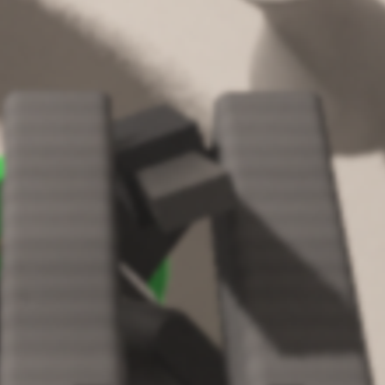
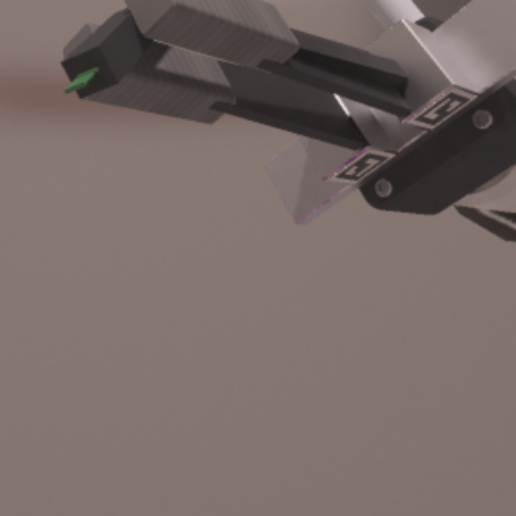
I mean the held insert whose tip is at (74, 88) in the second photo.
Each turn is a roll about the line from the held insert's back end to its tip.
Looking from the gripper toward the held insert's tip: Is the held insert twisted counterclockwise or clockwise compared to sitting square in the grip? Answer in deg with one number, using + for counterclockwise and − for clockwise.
20
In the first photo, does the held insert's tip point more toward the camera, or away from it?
Away
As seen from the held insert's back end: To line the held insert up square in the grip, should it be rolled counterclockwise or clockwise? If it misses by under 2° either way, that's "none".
Clockwise
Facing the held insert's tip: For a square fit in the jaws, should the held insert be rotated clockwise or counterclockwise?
Counterclockwise
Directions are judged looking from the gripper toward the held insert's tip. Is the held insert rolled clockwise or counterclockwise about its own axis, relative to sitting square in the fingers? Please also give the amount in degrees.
Counterclockwise, 20°
